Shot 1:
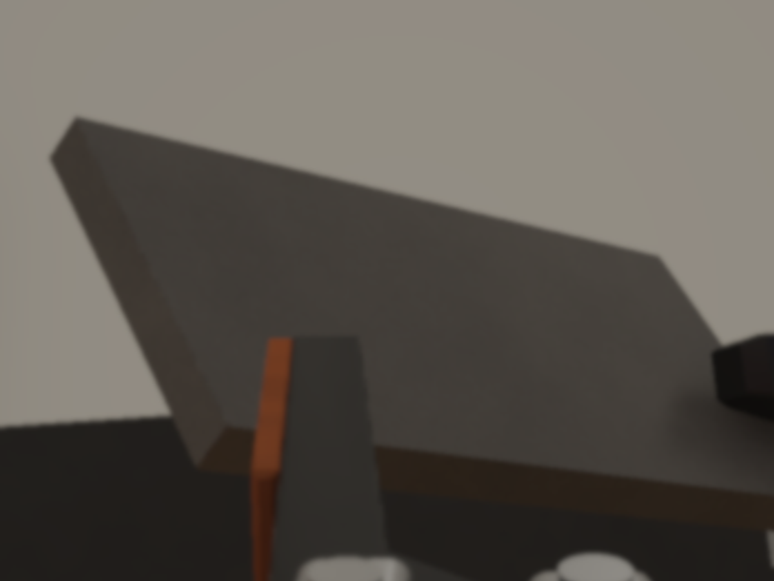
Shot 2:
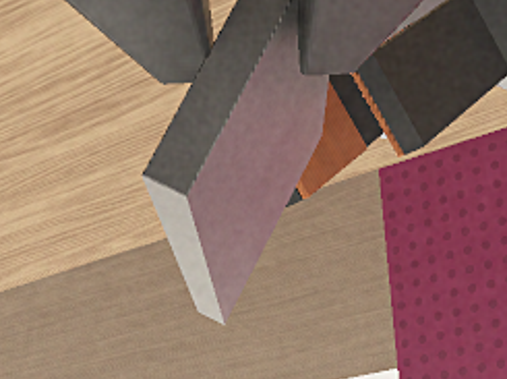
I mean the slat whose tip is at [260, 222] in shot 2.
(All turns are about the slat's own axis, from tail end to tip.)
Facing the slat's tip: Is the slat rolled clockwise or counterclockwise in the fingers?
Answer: Counterclockwise
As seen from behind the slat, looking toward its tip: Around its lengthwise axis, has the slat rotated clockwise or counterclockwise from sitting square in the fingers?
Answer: Clockwise
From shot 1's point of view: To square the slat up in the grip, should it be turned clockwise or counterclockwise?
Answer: Clockwise
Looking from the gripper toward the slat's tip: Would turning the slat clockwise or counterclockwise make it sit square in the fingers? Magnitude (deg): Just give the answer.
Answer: 30° counterclockwise
